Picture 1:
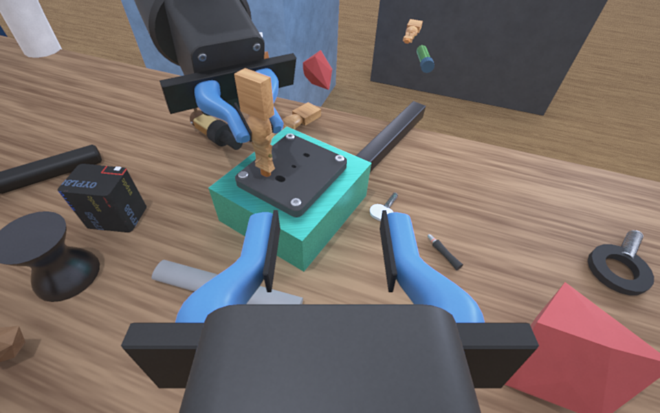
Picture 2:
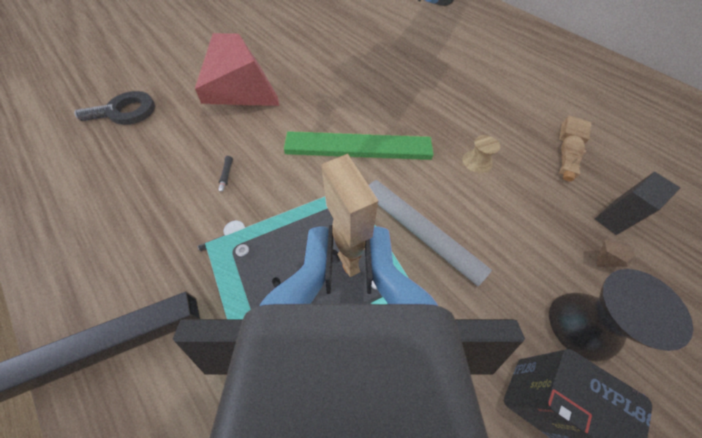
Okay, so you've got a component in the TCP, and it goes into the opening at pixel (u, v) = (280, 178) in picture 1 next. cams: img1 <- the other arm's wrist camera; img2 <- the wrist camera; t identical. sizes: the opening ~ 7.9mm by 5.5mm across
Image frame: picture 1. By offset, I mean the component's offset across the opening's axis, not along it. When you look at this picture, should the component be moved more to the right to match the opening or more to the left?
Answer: right
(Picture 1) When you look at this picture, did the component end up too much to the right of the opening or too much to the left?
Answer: left
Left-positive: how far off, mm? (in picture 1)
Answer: 9.2 mm
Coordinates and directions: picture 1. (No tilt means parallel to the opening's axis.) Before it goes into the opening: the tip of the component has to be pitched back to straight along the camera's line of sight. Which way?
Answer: Away from the lens
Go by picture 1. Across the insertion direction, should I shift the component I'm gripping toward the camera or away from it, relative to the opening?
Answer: I should shift it toward the camera.
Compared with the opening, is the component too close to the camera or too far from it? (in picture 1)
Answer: Too far
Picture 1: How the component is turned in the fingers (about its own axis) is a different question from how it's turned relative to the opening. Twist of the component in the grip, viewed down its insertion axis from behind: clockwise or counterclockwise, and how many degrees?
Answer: Counterclockwise 27°
